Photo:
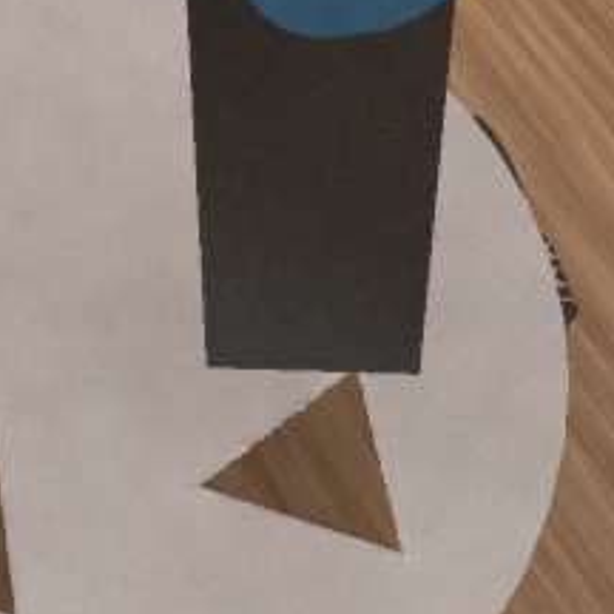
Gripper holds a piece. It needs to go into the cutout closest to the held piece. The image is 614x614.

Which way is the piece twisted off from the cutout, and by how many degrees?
Counterclockwise, 17°
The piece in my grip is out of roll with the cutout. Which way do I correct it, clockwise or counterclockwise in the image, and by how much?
Clockwise, by 17°.
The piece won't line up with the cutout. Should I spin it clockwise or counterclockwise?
Spin it 17° clockwise.
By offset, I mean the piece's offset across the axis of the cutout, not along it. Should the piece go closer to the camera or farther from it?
Closer
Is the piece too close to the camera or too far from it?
Too far
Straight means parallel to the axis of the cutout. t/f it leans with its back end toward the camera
false
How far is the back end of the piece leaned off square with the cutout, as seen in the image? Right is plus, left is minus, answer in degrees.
-3°
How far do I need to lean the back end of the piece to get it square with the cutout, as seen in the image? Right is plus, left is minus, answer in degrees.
3°
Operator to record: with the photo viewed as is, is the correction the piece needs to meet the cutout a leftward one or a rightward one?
Rightward
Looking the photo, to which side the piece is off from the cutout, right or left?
Left
